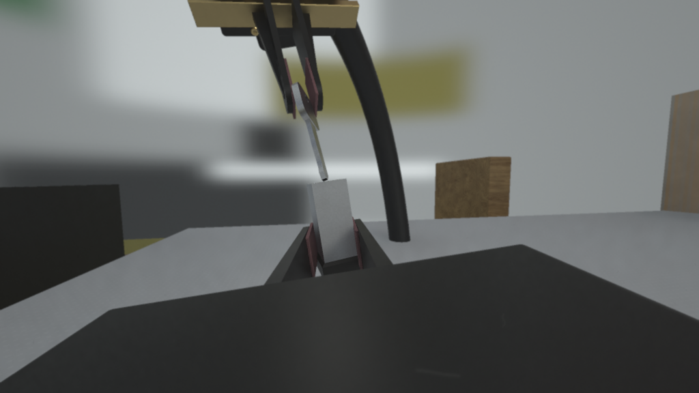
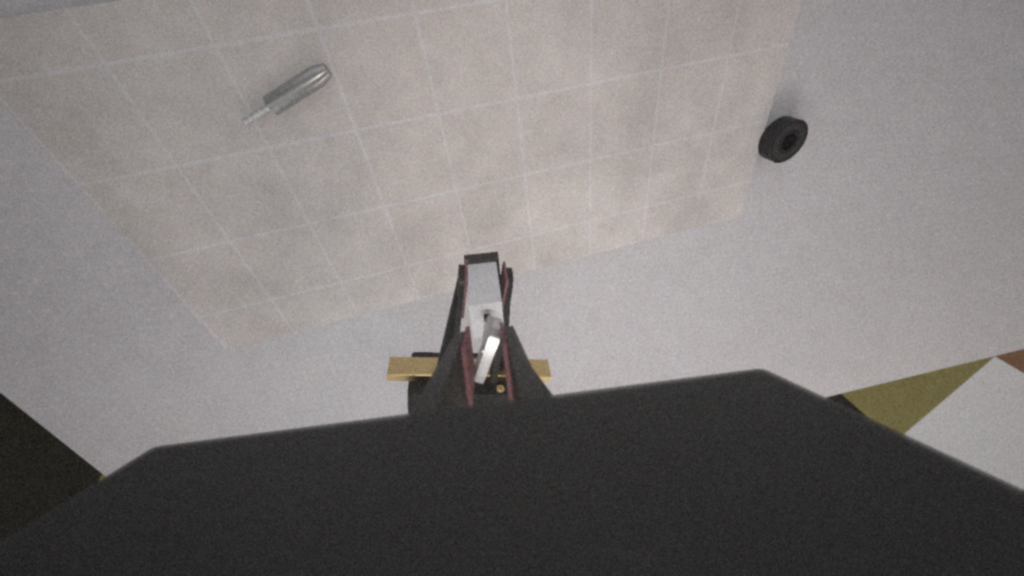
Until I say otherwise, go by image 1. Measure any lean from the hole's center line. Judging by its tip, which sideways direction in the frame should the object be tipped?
Left
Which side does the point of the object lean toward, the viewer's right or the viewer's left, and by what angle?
The viewer's right, 5°
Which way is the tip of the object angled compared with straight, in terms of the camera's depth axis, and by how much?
Toward the camera, 28°
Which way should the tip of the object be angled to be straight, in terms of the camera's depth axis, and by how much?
Away from the camera, 28°
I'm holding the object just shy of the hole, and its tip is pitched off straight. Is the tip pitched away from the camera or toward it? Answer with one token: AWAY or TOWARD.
TOWARD
